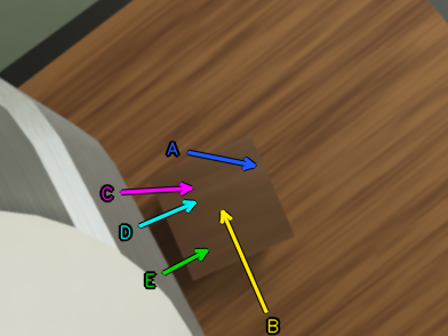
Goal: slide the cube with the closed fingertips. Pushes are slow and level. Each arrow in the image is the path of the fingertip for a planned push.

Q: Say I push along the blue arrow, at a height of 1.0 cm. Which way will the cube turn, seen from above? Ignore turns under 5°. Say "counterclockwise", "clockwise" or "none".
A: clockwise
